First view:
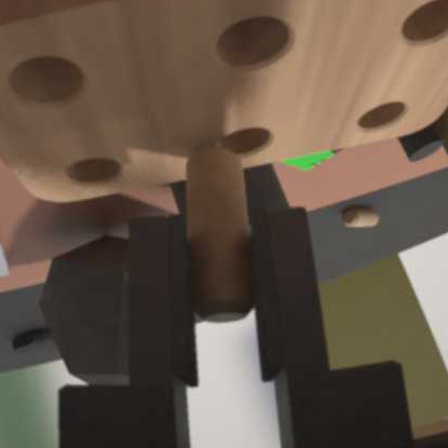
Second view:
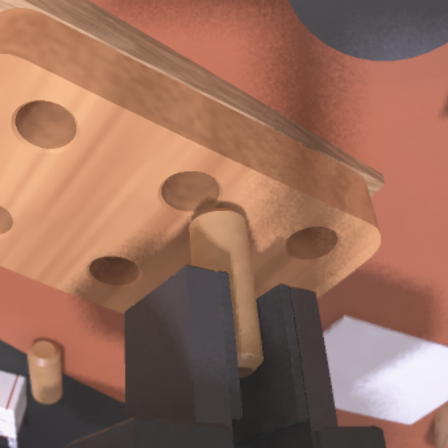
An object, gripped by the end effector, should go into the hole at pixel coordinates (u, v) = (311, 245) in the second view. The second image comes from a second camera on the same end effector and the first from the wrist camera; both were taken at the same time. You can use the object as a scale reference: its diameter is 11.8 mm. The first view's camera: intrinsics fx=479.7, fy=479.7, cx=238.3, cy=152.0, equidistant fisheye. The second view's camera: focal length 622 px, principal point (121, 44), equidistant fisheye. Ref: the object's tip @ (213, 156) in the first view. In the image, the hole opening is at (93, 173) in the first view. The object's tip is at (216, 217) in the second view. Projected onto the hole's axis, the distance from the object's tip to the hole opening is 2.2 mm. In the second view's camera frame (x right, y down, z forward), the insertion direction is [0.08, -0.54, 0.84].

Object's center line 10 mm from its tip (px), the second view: (221, 259)
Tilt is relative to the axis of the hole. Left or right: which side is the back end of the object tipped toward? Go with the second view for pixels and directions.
Right
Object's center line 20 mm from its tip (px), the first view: (219, 245)
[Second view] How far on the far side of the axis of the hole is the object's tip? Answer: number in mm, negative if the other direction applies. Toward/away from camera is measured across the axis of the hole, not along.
-16.4
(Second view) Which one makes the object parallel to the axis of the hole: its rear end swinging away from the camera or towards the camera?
Towards
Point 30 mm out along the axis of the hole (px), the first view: (112, 312)
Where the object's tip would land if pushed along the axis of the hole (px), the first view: (211, 147)
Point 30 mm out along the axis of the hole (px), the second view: (329, 360)
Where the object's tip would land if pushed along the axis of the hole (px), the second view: (216, 210)
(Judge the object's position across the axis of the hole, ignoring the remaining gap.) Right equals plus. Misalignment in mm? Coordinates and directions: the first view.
25.7 mm
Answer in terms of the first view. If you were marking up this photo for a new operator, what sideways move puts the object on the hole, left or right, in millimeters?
Left, 25.7 mm
